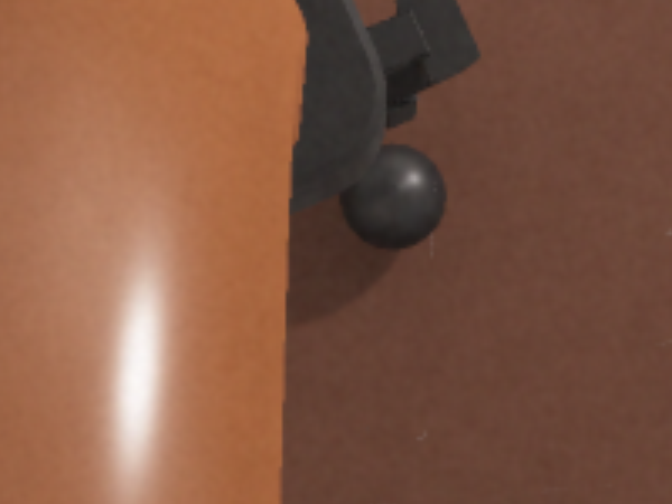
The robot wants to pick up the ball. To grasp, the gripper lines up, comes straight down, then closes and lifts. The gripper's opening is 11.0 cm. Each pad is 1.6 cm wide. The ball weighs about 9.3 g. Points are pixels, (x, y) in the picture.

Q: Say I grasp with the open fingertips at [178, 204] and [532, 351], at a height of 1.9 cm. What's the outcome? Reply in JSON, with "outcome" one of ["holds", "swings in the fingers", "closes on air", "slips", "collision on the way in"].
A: {"outcome": "closes on air"}
